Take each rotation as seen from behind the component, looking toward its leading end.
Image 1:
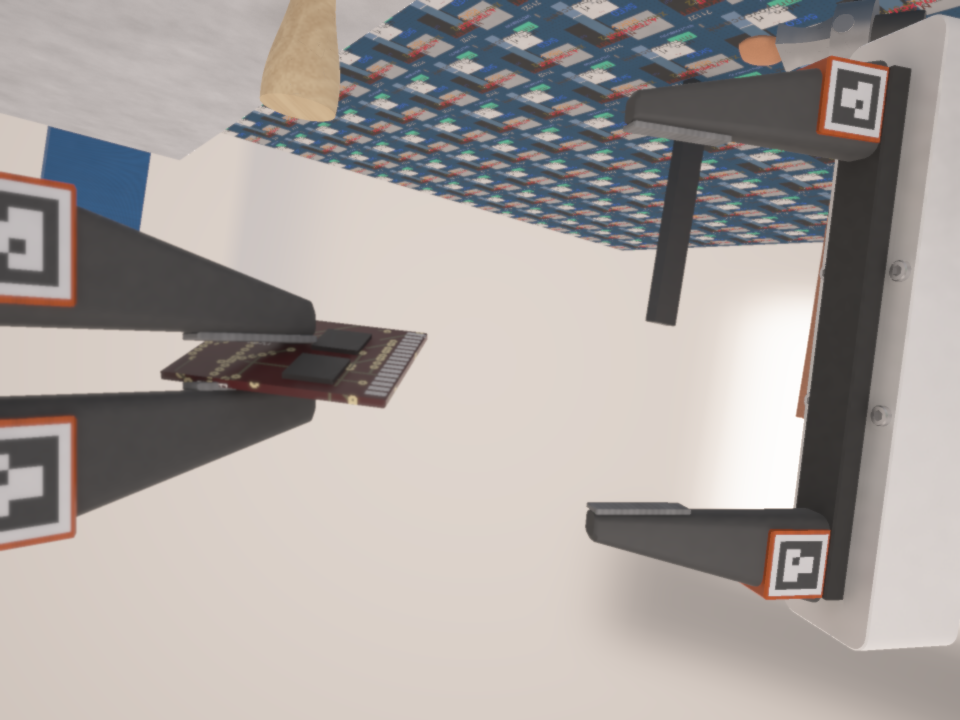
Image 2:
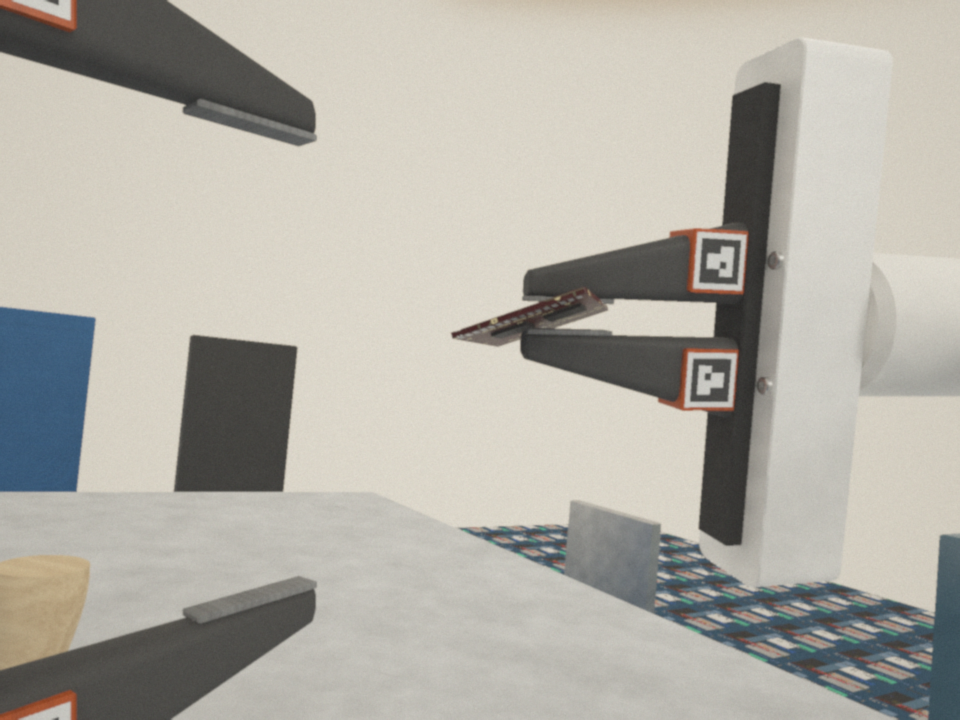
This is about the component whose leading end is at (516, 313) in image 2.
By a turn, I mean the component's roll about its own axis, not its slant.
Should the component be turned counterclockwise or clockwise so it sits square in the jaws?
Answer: Counterclockwise
